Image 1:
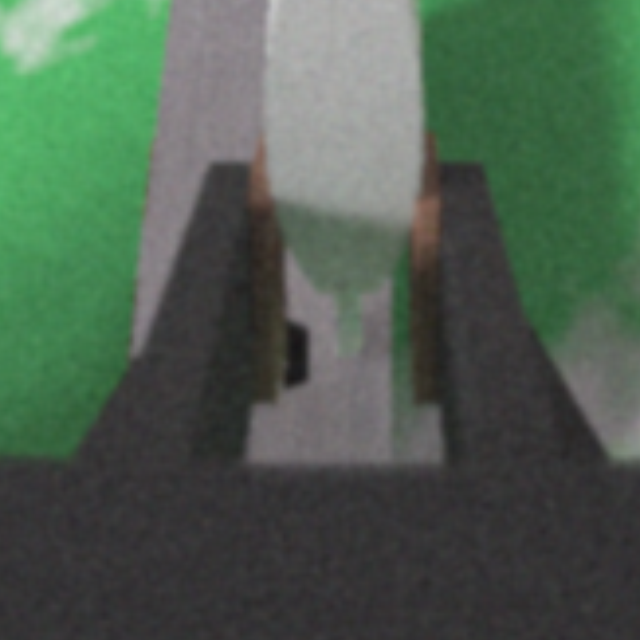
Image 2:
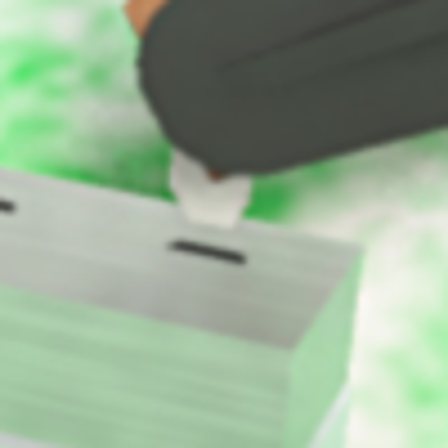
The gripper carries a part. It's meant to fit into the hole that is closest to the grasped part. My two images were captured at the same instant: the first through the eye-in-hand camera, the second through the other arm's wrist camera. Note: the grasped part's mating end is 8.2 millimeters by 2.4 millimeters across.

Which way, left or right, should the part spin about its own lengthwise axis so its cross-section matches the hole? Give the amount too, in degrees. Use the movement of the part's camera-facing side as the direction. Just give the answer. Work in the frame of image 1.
0°
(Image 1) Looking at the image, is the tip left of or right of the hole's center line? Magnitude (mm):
right, 5 mm
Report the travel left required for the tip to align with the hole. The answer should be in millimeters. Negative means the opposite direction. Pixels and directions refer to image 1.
5
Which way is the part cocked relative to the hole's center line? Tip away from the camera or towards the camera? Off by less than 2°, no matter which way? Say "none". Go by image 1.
towards
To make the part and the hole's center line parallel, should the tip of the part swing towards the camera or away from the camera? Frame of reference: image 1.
away
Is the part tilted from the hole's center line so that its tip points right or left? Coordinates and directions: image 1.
right
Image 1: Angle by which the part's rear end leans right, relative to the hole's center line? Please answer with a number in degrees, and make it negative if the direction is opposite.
-4
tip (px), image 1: (349, 340)
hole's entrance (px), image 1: (297, 354)
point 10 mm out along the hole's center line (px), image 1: (299, 305)
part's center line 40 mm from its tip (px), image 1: (344, 82)
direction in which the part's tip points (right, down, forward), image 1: [0.00, 0.73, 0.68]
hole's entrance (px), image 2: (208, 251)
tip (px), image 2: (211, 221)
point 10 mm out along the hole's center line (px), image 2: (217, 157)
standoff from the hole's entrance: 1 mm
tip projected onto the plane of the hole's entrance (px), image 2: (211, 229)
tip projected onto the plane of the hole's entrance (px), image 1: (348, 344)
